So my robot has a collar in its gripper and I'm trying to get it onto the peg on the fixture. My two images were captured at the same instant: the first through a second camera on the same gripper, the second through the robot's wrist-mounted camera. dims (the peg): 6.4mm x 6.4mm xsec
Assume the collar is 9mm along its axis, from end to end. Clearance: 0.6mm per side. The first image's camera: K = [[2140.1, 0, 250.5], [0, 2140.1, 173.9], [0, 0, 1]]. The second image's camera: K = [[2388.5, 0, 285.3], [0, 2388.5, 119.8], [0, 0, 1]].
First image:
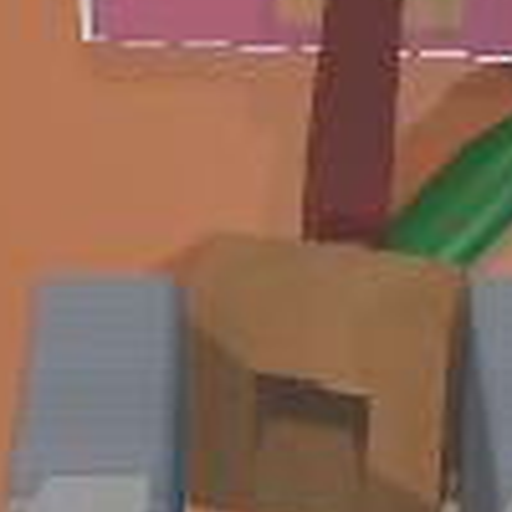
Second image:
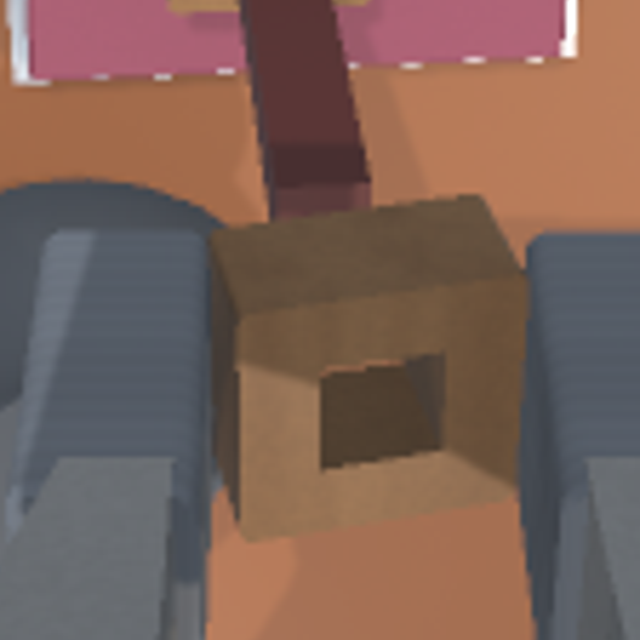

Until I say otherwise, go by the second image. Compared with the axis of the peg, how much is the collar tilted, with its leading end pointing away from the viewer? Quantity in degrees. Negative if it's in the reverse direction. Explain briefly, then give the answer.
Leading end at [344, 322]
10 mm back along its center line: [388, 425]
If it were straight, that would be at [363, 427]
The difference has a component of 3.5 px away from the viewer
At about 13.3 px/mm, that's 3.5 / 13.3 = 0.3 mm
Its back end leans asin(0.3 / 10) = 2° that way, so its leading end points toward the viewer
Final answer: -2
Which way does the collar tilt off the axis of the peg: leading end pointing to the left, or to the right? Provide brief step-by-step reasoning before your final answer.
Leading end at [344, 322]
10 mm back along its center line: [388, 425]
If it were straight, that would be at [363, 427]
The difference has a component of 25.1 px to the right
At about 17.35 px/mm, that's 25.1 / 17.35 = 1.4 mm
Its back end leans asin(1.4 / 10) = 8° that way, so its leading end points to the left
Final answer: left
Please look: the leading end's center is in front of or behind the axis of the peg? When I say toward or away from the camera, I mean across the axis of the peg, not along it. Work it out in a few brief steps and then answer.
The second image: leading end at [344, 322], peg at [323, 225]
The first image: leading end at [337, 347], peg at [346, 207]
Let g be the gap along the axis, d the offset away from the second image's camera, and s the offset to the right in the second image
s ≈ 0.2 mm
In the second image it looks 6.1 mm out along the axis: 0.58 g + 0.81 d = 6.1
In the first image it looks 9.6 mm out along the axis: 0.55 g - 0.82 d + 0.17 s = 9.6
Solving: g = 13.8 mm, d = -2.4 mm
Final answer: in front
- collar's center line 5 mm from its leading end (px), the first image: [322, 391]
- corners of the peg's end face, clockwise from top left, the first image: [303, 168], [391, 172], [388, 245], [302, 241]
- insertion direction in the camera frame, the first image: [0.09, -0.53, 0.84]
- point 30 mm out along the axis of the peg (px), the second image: [378, 532]
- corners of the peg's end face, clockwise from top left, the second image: [275, 188], [372, 183], [370, 261], [276, 266]
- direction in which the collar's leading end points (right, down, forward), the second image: [-0.23, -0.53, 0.82]
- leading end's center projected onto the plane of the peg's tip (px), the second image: [321, 195]
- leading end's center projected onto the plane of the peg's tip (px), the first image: [347, 234]
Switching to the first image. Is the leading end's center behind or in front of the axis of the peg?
behind
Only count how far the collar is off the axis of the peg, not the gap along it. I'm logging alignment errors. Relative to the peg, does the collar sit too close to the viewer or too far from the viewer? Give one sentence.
It sits too far from the viewer.
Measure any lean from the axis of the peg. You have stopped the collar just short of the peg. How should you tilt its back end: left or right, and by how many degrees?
Right, 8°
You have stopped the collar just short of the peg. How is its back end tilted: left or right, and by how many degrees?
Left, 8°
